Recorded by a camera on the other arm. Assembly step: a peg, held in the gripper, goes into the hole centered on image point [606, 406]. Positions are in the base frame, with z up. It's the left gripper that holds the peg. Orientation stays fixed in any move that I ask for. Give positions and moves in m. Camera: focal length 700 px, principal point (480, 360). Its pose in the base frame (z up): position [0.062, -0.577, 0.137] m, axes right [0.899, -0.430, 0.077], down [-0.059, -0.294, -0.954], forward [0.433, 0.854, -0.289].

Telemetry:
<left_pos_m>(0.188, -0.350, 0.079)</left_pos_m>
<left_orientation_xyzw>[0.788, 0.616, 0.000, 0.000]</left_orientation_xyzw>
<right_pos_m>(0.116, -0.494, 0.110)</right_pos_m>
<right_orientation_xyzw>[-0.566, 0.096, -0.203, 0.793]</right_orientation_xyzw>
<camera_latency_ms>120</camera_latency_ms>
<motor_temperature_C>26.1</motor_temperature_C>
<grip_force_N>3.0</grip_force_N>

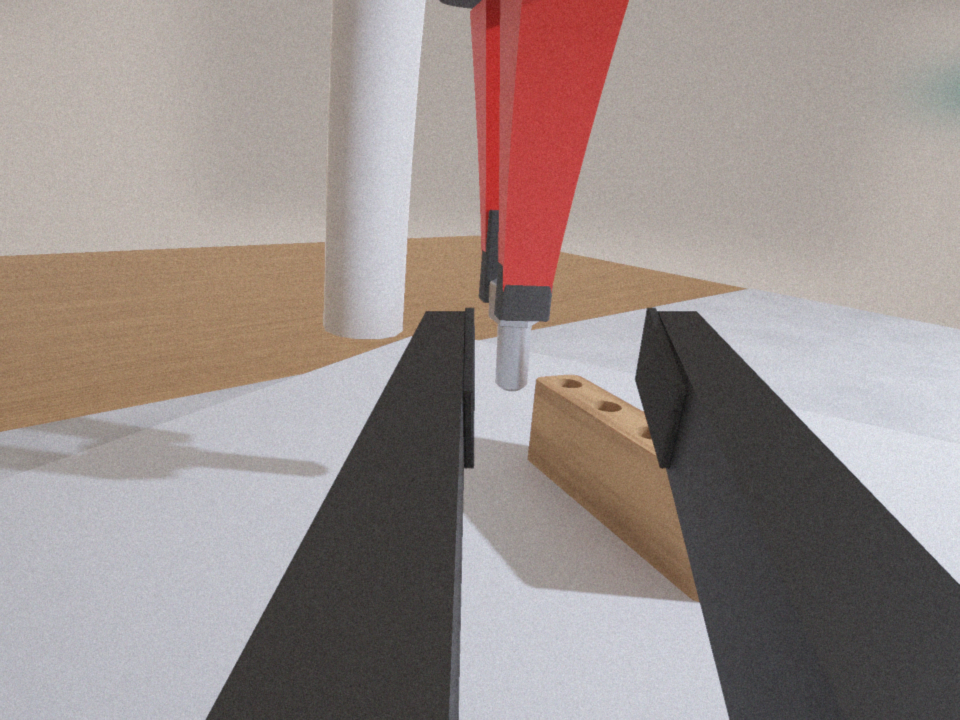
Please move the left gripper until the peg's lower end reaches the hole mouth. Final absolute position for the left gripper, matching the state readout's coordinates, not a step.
(0.229, -0.360, 0.070)
